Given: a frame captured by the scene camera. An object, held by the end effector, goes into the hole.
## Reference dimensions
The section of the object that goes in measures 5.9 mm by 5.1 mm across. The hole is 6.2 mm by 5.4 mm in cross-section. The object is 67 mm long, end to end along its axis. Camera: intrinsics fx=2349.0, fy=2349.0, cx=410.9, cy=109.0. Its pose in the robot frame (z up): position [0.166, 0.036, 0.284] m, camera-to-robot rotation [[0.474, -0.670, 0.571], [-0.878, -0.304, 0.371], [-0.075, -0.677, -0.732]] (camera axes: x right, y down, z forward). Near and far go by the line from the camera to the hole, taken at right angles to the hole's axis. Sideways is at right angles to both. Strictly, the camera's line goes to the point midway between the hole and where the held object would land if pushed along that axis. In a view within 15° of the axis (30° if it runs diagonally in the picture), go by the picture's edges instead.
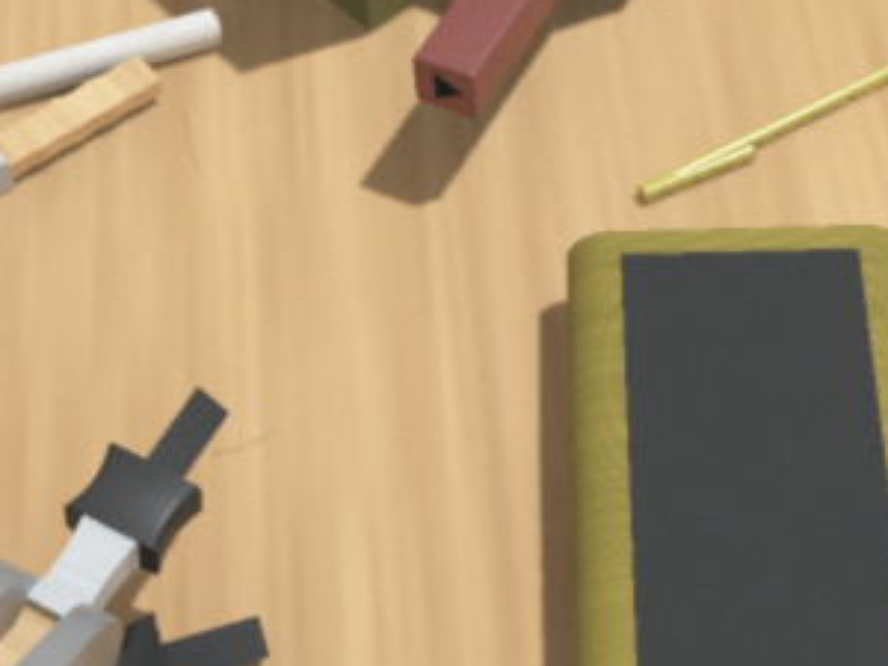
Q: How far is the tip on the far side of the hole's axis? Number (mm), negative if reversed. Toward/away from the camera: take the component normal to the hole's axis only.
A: -2.9

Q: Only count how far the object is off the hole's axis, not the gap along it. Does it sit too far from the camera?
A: No.

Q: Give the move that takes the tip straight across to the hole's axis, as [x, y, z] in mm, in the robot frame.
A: [0.0, -0.3, -3.4]

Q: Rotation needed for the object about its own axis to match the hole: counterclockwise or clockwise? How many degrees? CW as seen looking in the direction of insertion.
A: Can't tell exactly from this view: probably between 15 deg clockwise and 16 deg counterclockwise. I'd look again from closer, or from another side.

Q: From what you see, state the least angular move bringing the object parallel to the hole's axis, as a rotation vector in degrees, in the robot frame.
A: [0, 0, 0]

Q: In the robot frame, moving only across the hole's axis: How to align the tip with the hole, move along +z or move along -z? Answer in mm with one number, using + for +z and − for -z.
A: -3.4

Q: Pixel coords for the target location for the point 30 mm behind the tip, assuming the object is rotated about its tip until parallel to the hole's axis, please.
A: (88, 573)

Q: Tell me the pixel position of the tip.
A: (209, 401)

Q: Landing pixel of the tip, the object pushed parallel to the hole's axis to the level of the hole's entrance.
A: (441, 72)

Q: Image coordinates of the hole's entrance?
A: (444, 88)

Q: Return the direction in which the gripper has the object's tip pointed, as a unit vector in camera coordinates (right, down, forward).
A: [0.47, -0.67, 0.57]

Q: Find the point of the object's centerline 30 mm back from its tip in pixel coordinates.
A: (88, 573)

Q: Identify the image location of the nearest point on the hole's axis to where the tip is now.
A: (214, 416)

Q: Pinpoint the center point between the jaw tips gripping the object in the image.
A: (63, 614)

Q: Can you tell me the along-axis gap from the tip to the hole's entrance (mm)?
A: 68.3 mm

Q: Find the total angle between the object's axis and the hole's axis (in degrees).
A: 0 deg
